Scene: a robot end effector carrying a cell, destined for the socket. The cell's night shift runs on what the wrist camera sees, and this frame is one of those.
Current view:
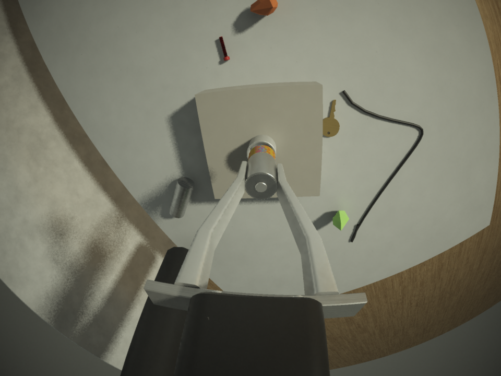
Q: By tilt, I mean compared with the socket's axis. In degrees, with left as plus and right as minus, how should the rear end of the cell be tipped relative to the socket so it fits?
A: +3°
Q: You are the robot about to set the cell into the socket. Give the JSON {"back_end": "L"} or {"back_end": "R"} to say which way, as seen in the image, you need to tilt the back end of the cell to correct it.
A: {"back_end": "L"}
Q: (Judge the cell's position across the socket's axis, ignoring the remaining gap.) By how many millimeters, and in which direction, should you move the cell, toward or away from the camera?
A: 14 mm away from the camera
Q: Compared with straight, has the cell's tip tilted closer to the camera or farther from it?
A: Closer to the camera.
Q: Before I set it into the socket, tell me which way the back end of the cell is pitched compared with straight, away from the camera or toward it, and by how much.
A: Away from the camera by 3°
